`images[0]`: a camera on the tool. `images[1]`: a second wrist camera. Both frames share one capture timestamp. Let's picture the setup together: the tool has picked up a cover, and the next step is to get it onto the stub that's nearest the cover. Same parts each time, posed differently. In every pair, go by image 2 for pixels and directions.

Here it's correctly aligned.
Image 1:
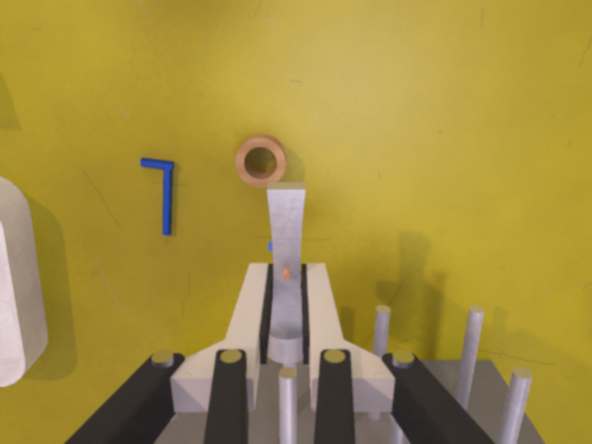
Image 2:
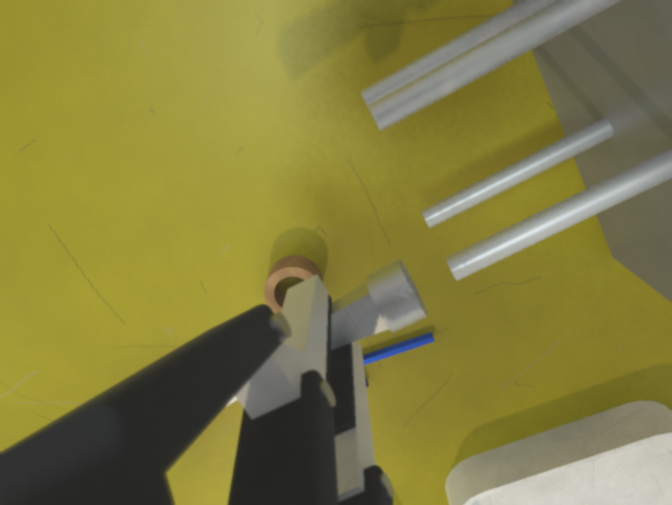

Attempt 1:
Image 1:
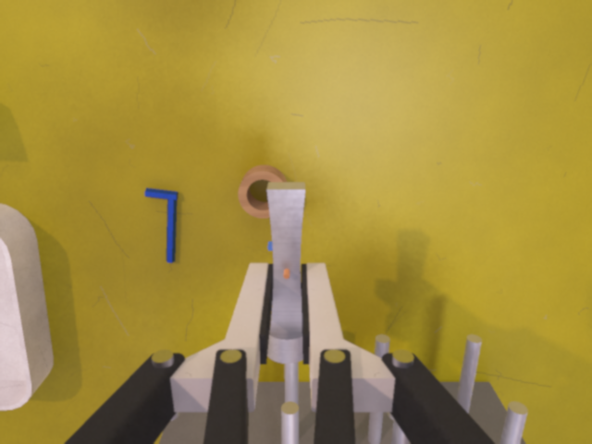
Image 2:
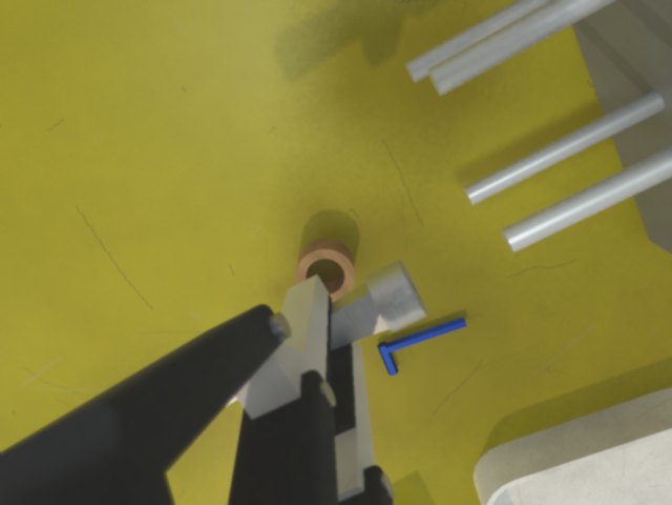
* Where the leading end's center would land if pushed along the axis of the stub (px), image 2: (506, 242)
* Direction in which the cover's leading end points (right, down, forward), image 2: [0.88, -0.45, -0.17]

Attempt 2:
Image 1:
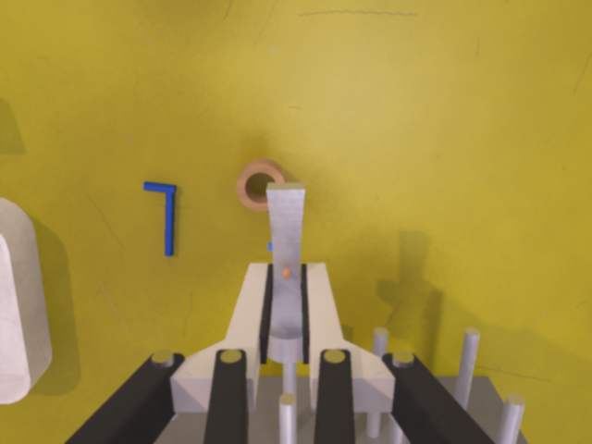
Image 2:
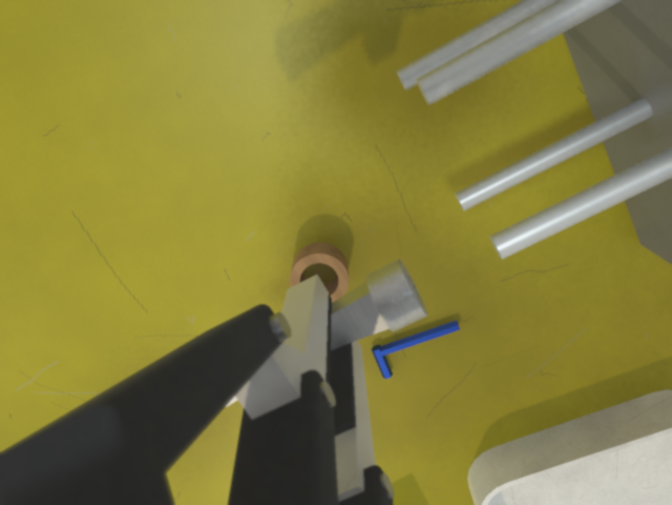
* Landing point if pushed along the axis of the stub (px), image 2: (495, 247)
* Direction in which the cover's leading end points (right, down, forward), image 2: [0.88, -0.45, -0.17]
